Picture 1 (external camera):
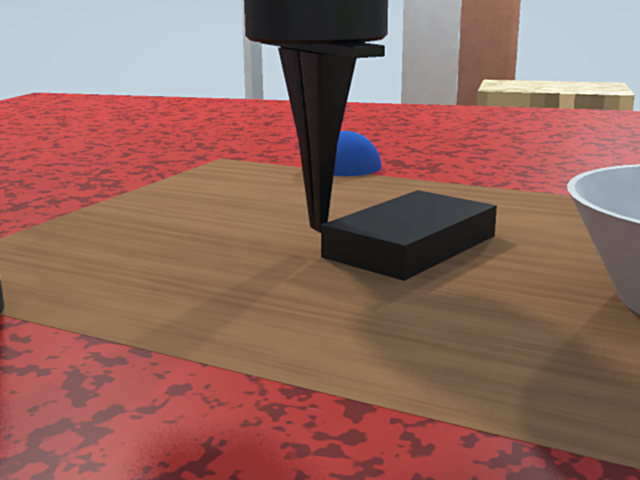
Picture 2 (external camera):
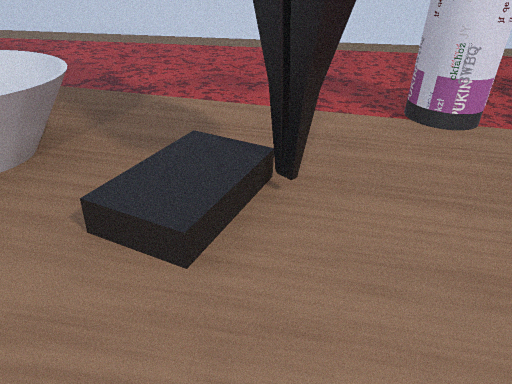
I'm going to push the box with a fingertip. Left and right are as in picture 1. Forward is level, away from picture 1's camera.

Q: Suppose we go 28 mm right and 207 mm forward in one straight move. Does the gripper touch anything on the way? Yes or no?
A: Yes
